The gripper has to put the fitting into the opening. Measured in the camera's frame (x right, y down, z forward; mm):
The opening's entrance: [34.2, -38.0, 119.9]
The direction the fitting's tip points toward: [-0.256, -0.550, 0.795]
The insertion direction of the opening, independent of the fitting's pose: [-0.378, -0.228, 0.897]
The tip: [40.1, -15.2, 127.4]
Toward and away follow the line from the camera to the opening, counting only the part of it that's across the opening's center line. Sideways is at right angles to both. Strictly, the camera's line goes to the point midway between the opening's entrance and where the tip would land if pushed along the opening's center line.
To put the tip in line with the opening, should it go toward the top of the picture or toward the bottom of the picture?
up
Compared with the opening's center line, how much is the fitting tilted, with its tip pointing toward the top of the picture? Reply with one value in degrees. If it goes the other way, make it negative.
20
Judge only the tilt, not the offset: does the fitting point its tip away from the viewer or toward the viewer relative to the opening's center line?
away
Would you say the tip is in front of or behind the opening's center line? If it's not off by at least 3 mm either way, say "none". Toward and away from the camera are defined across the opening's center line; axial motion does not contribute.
behind
